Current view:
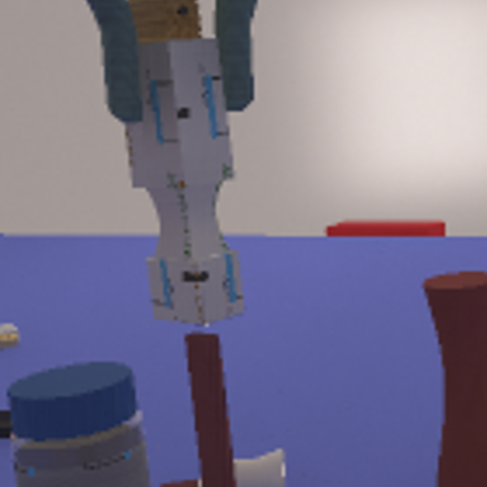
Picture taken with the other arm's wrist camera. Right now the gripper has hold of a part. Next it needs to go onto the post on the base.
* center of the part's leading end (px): (199, 315)
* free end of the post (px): (201, 335)
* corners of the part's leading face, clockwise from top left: (152, 319), (194, 306), (246, 312), (204, 326)
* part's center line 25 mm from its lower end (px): (185, 201)
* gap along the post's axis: 3.0 mm
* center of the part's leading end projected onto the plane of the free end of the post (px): (200, 329)
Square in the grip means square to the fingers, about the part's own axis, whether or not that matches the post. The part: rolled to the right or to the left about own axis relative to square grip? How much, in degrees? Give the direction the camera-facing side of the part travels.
right, 27°
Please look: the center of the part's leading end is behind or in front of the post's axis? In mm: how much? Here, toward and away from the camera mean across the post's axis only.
Hard to tell from this view: probably between 3.0 mm behind and 17.0 mm behind. I'd look again from closer, or from another side.
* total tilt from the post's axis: 0°
